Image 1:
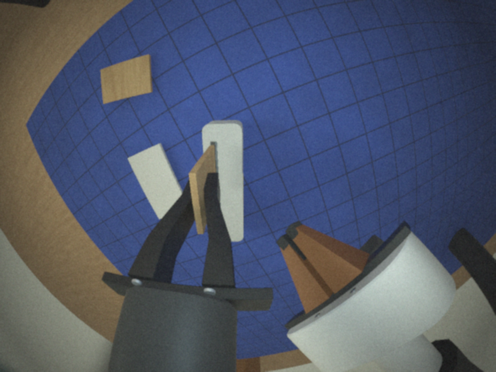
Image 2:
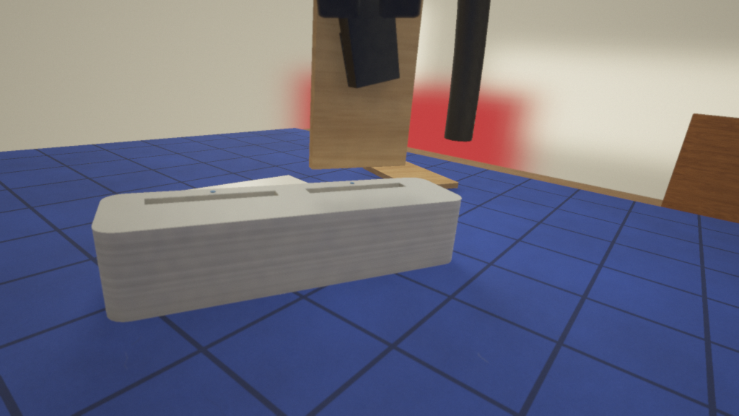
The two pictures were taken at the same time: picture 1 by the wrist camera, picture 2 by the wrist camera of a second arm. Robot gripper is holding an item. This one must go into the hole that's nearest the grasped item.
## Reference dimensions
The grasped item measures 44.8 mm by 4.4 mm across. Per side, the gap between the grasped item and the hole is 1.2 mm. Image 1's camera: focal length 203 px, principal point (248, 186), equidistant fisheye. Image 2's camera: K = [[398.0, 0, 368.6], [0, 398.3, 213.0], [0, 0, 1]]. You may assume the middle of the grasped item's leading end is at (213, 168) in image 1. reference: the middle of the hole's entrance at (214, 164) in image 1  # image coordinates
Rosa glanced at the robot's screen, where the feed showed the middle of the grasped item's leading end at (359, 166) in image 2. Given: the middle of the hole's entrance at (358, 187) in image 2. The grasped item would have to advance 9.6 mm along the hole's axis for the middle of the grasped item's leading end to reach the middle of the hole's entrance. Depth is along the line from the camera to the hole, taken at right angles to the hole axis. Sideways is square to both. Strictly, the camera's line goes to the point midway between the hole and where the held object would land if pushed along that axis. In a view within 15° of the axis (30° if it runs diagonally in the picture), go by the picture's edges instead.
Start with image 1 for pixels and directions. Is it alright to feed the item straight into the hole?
Yes. It's lined up and straight, so slide it straight in.
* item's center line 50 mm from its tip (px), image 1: (202, 191)
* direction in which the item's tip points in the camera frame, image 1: [0.00, -0.42, 0.91]
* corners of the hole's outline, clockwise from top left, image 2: (305, 188), (399, 182), (406, 186), (310, 193)
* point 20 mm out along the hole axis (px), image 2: (361, 142)
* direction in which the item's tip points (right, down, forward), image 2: [-0.08, 0.94, 0.34]
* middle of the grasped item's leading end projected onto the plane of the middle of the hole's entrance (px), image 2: (357, 187)
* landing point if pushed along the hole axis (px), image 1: (214, 164)
